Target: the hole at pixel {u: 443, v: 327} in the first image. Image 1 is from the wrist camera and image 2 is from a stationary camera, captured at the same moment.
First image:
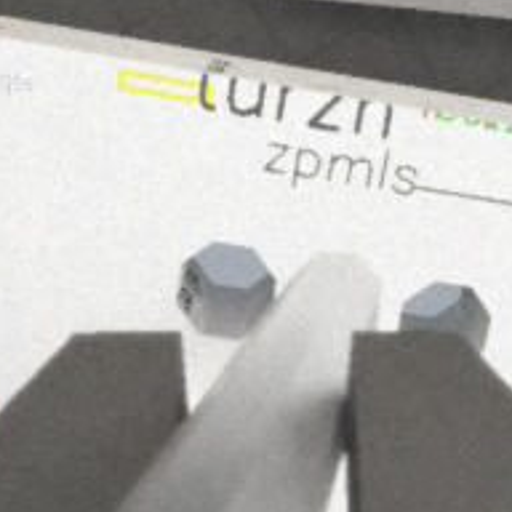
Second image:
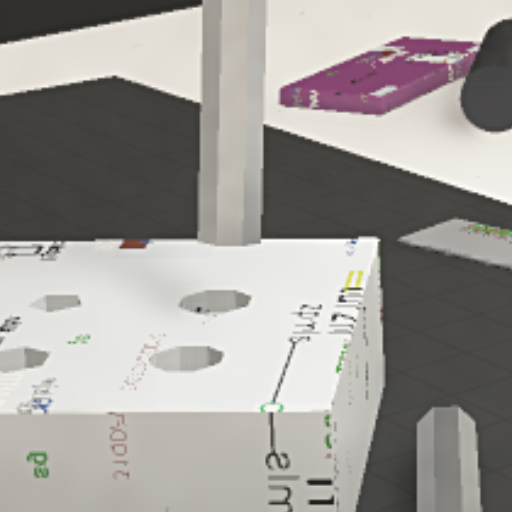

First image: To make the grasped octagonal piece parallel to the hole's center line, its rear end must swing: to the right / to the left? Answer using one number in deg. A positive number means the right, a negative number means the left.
6

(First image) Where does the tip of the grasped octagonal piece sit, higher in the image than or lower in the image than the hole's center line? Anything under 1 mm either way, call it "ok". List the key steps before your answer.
Tip at [335, 297], hole at [443, 327]
Gap along the axis ≈ 12.4 mm
Pushed straight in, it lands at [332, 266]
Its miss has a component of 60.3 px toward the top of the picture
Scale that way ≈ 9.51 px/mm
Offset = 60.3 / 9.51 = 6.3 mm
So: higher

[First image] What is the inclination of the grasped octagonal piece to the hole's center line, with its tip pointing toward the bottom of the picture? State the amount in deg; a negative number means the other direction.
5
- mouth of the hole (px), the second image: [186, 358]
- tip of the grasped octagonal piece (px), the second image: [229, 240]
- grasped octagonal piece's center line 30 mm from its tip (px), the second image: [234, 20]
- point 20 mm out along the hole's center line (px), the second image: [177, 213]
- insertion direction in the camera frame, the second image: [0.02, 0.96, 0.29]
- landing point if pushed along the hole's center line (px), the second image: [234, 325]

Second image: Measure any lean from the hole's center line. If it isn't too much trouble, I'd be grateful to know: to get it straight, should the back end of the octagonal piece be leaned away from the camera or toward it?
Toward

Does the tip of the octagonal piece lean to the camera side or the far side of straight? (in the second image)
It leans to the camera side, by 6°.
